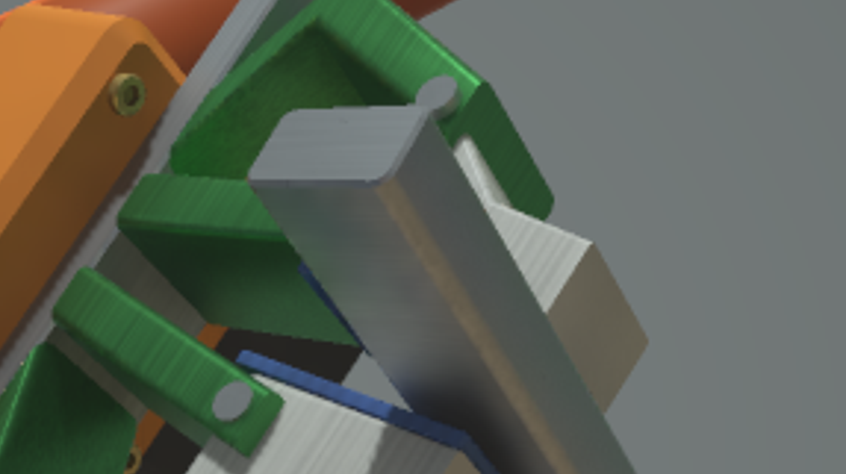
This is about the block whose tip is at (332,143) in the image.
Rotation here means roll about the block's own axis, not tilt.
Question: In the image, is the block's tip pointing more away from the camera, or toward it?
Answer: toward
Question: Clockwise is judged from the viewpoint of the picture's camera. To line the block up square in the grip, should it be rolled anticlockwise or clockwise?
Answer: clockwise
